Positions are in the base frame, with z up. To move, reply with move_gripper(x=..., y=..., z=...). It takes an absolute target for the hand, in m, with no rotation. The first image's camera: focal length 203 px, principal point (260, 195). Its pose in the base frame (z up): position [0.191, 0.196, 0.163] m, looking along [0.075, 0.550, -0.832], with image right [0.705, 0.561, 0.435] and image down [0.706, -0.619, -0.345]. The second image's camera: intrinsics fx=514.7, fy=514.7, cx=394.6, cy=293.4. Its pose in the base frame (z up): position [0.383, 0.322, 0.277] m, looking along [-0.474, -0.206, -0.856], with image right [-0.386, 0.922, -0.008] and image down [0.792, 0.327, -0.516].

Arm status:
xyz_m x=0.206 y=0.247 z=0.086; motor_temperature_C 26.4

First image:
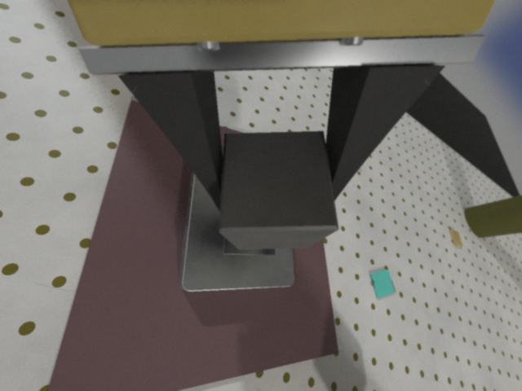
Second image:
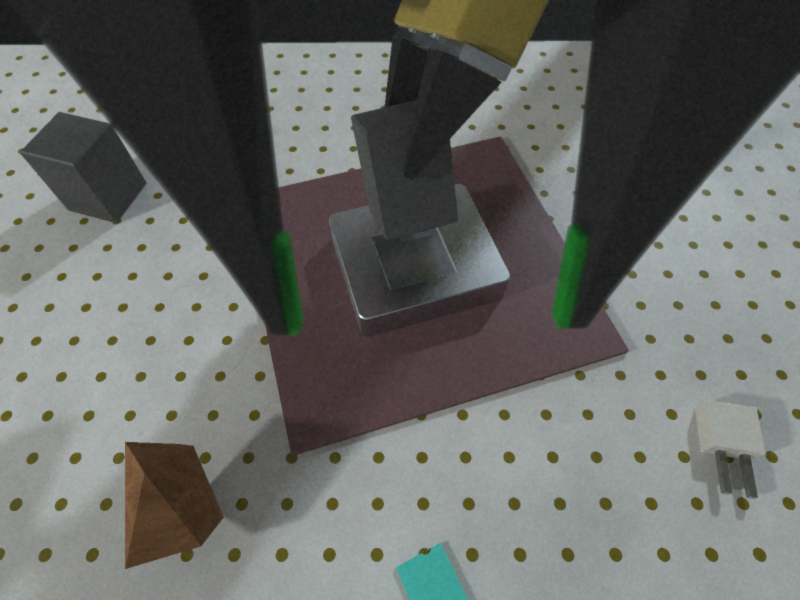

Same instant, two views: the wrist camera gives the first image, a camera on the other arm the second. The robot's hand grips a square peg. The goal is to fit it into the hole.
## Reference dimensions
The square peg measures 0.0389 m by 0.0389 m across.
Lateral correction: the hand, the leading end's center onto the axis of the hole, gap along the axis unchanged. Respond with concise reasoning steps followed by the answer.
Now at x=0.206 y=0.247 z=0.086
Move by x=0.000 y=0.001 z=0.000
x: 0.206 + 0.000 = 0.206
y: 0.247 + 0.001 = 0.248
z: 0.086 + 0.000 = 0.086
=> move_gripper(x=0.206, y=0.248, z=0.086)
